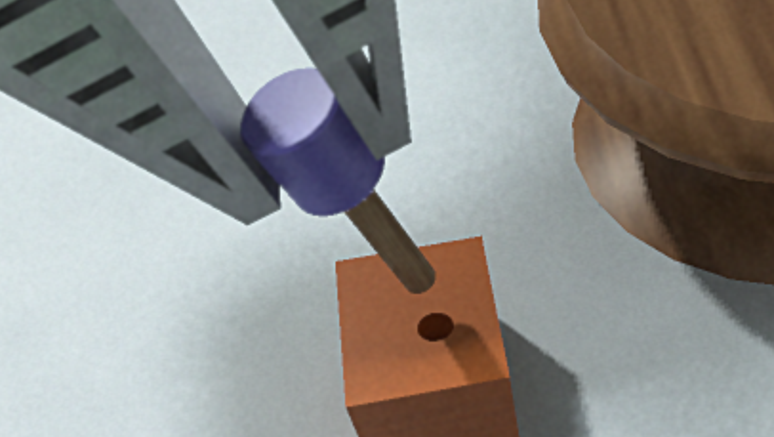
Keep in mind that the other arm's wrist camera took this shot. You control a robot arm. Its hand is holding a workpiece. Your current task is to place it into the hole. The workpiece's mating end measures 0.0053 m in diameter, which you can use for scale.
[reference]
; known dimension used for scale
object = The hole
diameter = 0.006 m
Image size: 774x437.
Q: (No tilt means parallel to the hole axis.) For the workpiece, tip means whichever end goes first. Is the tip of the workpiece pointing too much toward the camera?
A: No
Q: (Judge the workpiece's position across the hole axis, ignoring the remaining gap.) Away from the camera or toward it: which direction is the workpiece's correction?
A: Toward the camera.
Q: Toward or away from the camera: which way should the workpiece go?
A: Toward the camera
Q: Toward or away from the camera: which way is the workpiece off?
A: Away from the camera
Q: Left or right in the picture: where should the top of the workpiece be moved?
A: Right
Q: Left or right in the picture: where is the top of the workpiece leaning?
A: Left
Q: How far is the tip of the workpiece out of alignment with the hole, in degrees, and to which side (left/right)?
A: 16 degrees, right
